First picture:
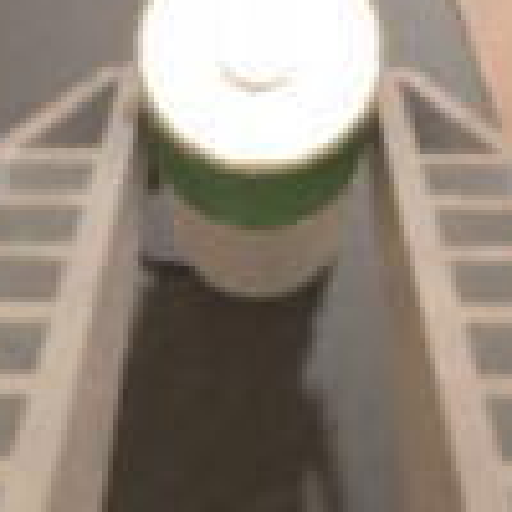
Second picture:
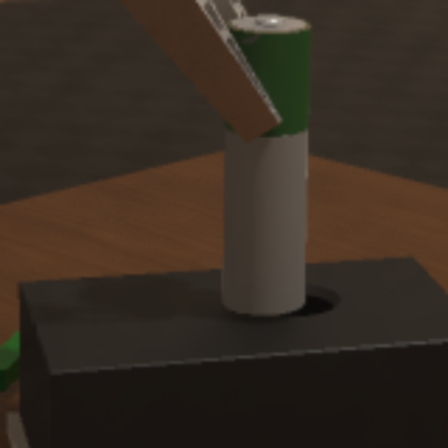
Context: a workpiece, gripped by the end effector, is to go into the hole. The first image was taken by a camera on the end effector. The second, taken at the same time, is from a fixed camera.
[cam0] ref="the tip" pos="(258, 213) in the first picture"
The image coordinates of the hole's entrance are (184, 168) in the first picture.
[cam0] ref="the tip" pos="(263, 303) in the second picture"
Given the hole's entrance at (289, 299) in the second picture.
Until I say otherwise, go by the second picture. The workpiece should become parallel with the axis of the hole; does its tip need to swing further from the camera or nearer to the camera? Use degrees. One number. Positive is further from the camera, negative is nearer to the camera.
0
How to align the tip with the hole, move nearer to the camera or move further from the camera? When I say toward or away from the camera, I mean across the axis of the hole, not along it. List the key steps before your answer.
The second picture: tip at (263, 303), hole at (289, 299)
The first picture: tip at (258, 213), hole at (184, 168)
Let g be the gap along the axis, d the offset away from the second picture's camera, and s the offset to the right in the second picture
s ≈ -5.9 mm
In the second picture it looks -0.8 mm out along the axis: 0.95 g + 0.32 d = -0.8
In the first picture it looks 6.9 mm across the axis (right is positive): -0.99 d + 0.12 s = 6.9
Solving: g = 1.7 mm, d = -7.7 mm
=> Further
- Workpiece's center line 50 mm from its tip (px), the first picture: (259, 99)
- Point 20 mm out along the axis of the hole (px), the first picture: (176, 126)
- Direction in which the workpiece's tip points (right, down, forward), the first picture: [-0.01, 0.25, 0.97]
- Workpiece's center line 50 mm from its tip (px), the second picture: (267, 89)
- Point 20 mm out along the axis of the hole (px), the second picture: (291, 216)
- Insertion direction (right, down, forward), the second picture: [-0.06, 0.97, 0.22]
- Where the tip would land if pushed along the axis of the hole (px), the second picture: (263, 310)
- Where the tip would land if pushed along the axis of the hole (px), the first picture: (258, 216)
